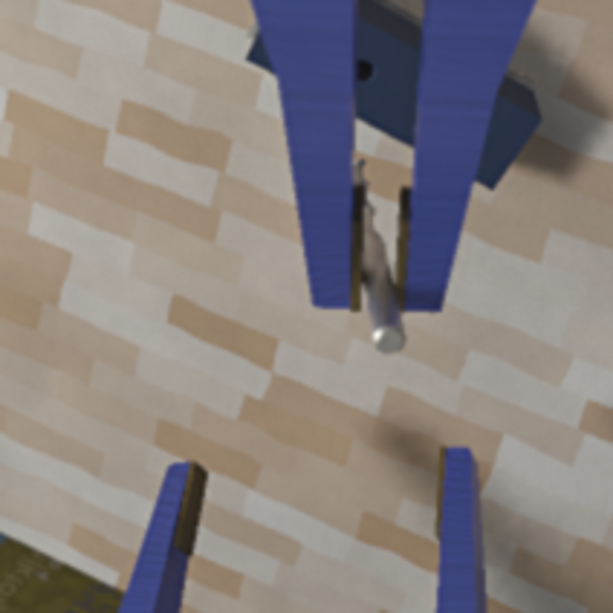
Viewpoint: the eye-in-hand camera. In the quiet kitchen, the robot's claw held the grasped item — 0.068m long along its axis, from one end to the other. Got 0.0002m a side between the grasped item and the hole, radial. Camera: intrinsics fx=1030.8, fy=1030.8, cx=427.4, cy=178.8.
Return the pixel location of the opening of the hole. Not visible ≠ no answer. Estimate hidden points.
(362, 71)
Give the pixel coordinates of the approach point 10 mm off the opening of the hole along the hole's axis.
(360, 87)
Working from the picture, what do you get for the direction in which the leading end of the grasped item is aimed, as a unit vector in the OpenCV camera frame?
[-0.14, -0.39, 0.91]
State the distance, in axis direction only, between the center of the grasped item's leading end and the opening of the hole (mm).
33
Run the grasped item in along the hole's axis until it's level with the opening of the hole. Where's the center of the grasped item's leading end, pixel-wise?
(361, 105)
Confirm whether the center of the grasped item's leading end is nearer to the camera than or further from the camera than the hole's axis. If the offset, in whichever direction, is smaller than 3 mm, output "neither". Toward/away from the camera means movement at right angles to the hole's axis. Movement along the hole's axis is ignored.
further
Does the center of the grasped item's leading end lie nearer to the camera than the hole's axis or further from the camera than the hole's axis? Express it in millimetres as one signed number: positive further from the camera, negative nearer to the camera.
8
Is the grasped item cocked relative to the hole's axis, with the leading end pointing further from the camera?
yes
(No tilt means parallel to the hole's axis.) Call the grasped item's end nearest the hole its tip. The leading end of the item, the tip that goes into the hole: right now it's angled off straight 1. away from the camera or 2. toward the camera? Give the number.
1
